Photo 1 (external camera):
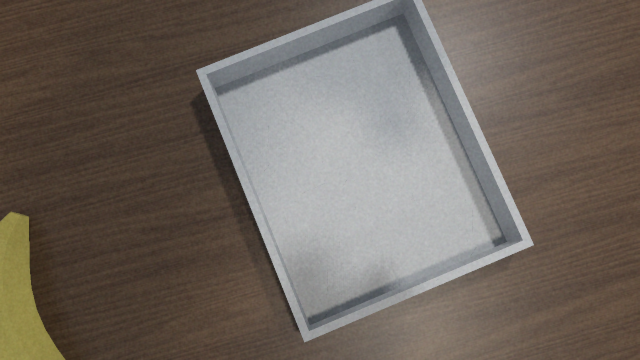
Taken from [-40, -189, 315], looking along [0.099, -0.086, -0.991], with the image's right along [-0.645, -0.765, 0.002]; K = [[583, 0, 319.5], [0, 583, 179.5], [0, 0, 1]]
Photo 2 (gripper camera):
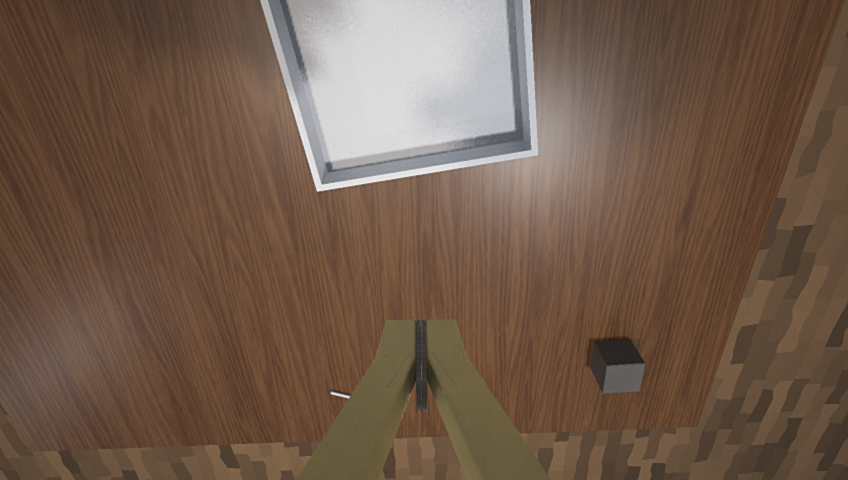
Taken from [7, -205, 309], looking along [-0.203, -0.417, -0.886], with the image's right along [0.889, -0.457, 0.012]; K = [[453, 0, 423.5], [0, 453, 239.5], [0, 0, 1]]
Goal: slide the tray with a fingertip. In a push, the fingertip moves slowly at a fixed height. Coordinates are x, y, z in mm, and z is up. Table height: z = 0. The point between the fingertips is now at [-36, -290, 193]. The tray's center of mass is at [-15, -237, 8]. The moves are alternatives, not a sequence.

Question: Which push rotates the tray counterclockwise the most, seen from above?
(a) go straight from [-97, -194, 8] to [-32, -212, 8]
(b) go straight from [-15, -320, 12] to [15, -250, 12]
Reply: (b)

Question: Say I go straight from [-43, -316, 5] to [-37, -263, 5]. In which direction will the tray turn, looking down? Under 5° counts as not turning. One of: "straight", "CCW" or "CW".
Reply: CW

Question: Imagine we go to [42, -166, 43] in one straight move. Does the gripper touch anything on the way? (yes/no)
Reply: no

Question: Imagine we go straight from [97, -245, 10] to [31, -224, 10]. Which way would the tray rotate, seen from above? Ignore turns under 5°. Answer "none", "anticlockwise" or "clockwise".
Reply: anticlockwise

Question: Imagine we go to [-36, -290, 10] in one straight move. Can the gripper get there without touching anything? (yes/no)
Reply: no

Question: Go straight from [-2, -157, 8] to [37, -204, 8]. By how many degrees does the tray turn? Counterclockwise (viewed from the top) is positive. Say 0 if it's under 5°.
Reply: -13

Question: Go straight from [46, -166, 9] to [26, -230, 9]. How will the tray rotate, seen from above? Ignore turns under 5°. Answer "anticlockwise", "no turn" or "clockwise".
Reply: clockwise

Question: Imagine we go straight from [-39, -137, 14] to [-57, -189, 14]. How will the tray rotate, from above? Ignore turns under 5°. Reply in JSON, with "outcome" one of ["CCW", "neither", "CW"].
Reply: {"outcome": "CCW"}

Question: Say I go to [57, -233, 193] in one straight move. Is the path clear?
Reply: Yes.

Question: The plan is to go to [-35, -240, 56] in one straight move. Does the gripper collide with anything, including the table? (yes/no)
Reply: no

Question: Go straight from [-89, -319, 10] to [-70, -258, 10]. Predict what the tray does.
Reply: It slides, and turns clockwise by about 15° (seen from above).

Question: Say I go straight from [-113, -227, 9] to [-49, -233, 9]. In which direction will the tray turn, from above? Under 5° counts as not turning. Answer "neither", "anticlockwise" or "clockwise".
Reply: neither
